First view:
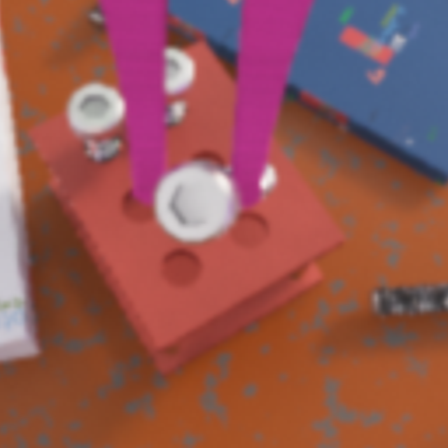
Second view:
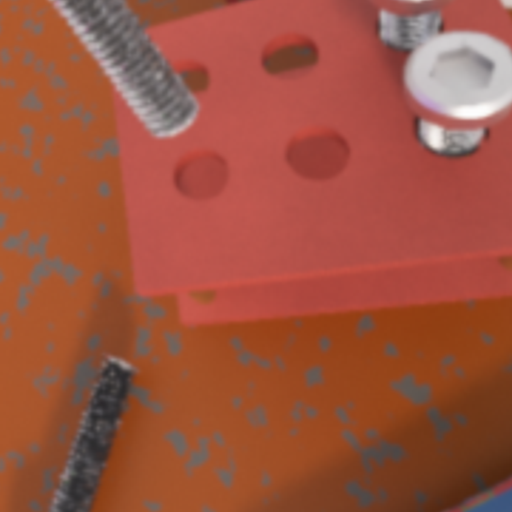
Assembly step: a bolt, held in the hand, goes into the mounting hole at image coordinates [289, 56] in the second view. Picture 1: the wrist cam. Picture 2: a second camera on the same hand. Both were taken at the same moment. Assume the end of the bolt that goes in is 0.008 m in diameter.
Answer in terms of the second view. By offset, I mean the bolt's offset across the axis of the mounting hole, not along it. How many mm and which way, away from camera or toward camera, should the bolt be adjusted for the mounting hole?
17.3 mm away from the camera.
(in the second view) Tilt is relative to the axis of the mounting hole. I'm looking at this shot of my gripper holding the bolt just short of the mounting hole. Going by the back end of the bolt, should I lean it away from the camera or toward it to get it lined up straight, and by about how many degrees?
Toward the camera, 31°
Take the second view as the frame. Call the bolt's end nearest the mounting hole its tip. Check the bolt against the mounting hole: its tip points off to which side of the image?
Right
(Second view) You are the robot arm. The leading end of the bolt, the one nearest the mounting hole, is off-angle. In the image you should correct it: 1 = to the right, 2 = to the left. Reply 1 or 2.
2
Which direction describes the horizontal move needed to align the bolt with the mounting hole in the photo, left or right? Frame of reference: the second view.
Right
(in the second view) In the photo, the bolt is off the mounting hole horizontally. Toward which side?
The left side
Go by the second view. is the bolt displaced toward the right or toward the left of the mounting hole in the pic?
toward the left
